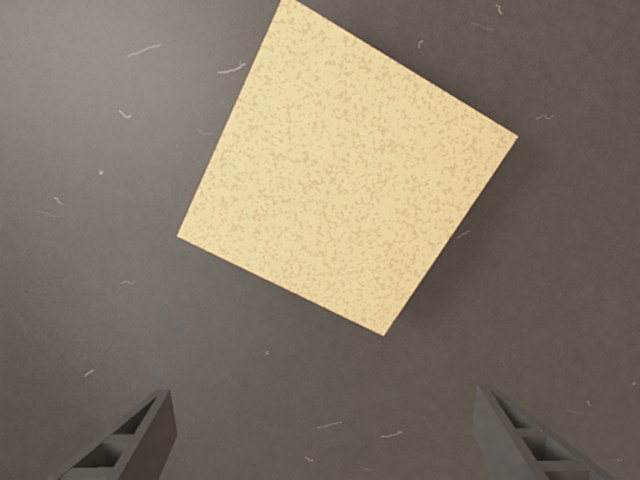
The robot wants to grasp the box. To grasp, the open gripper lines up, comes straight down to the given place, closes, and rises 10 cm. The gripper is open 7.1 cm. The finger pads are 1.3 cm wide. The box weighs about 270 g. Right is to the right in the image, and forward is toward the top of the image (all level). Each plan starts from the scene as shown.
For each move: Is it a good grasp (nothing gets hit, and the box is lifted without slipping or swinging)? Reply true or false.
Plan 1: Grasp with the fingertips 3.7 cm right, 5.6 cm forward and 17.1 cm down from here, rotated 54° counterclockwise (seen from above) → false
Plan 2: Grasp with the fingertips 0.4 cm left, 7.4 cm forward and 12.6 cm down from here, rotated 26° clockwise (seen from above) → false
